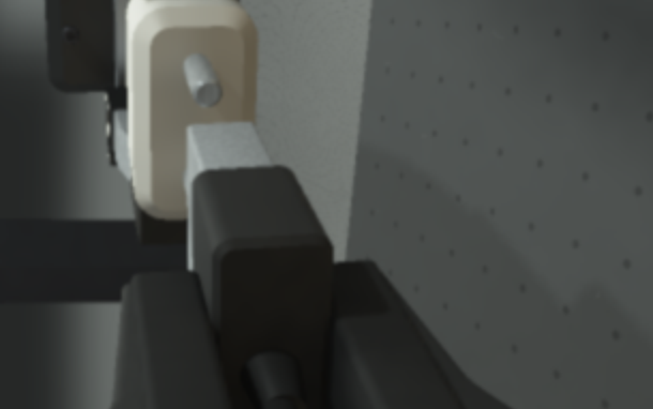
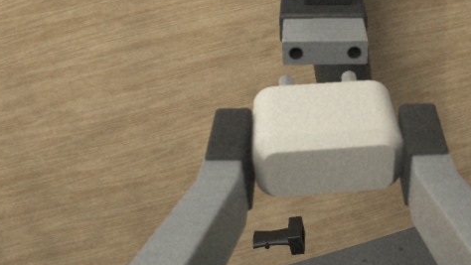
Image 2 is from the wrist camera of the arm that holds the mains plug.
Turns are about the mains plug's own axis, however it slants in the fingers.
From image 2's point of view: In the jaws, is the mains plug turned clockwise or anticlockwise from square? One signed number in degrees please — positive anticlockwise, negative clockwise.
0
